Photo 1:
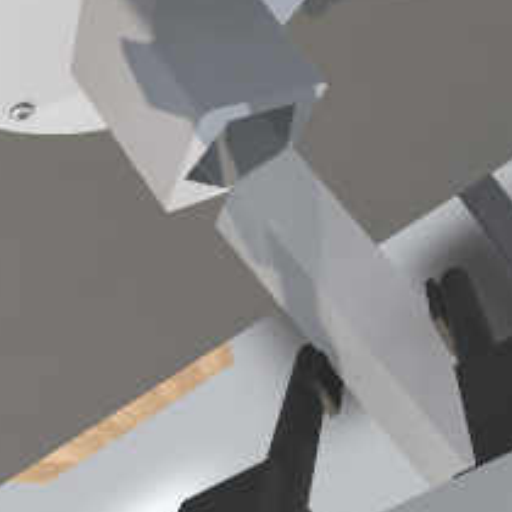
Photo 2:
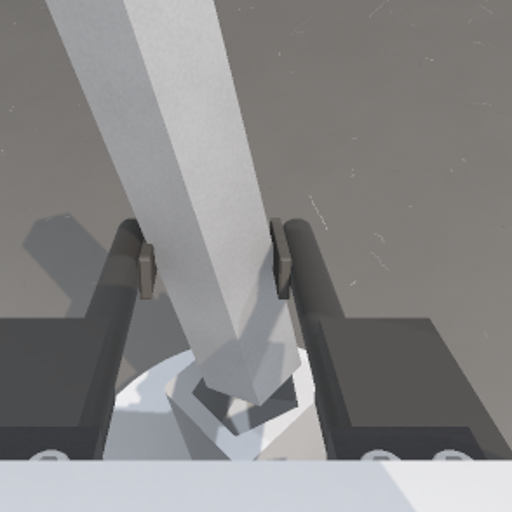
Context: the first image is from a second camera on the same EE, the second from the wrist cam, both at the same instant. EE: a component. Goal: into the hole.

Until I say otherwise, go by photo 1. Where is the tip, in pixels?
(258, 185)
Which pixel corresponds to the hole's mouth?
(245, 148)
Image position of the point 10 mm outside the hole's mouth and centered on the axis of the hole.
(268, 181)
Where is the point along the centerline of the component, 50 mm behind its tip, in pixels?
(394, 347)
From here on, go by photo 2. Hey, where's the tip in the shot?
(252, 365)
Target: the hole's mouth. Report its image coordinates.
(247, 384)
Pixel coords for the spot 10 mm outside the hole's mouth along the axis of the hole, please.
(242, 364)
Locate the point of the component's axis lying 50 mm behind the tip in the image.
(211, 238)
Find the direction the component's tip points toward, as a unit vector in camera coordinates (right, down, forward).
[0.23, 0.73, 0.64]
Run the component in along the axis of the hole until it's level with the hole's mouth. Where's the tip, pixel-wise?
(256, 382)
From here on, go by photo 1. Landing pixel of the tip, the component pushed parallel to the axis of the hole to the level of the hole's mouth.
(237, 156)
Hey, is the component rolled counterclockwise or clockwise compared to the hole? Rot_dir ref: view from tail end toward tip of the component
Counterclockwise
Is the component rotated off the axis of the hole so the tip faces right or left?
Left
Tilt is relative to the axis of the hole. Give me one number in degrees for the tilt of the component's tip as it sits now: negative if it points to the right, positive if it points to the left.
+4°
